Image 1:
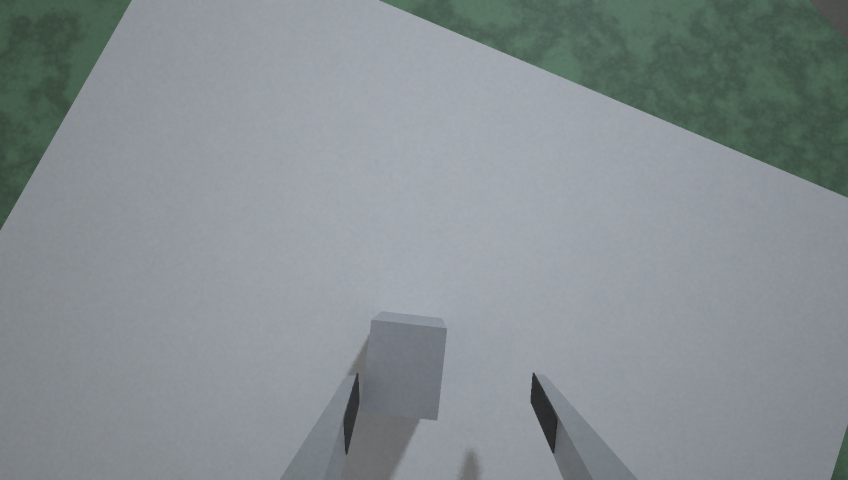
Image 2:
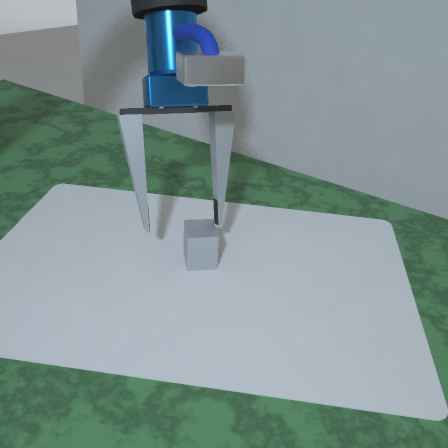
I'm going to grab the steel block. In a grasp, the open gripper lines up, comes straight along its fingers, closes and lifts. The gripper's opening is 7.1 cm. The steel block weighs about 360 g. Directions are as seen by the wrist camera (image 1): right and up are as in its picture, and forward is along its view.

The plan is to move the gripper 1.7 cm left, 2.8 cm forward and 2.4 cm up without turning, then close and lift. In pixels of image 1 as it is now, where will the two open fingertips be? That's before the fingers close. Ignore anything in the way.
(333, 316) and (480, 316)

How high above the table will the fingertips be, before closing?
1.3 cm

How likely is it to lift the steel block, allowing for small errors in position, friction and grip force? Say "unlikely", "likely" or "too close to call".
likely

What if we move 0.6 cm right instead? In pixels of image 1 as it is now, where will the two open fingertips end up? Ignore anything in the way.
(372, 387) and (544, 387)

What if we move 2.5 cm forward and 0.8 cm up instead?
(368, 349) and (516, 349)

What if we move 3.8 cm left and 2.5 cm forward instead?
(287, 367) and (436, 366)

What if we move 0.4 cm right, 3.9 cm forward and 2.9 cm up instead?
(379, 301) and (516, 300)

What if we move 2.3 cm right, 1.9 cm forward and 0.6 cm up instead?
(415, 358) and (568, 357)

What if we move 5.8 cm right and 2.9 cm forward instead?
(488, 364) and (633, 364)

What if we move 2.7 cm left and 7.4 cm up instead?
(294, 208) and (466, 208)
